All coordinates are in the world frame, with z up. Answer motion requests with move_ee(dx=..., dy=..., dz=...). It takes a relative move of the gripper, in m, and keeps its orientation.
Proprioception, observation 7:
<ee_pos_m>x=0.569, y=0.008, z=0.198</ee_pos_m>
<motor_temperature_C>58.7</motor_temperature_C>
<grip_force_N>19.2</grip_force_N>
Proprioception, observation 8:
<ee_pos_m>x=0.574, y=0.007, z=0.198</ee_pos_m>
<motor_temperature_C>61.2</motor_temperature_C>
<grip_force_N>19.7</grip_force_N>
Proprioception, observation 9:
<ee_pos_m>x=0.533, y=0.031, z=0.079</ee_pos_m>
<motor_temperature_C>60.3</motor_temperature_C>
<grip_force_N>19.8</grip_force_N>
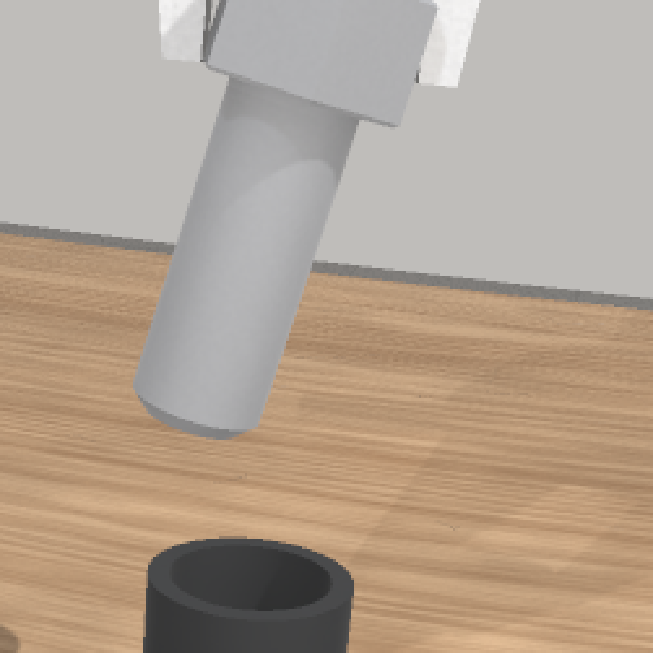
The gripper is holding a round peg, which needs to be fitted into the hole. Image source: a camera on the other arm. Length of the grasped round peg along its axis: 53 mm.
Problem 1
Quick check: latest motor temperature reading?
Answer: 60.3 C

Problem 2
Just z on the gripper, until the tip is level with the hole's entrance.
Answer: move_ee(dx=0.000, dy=0.000, dz=-0.015)
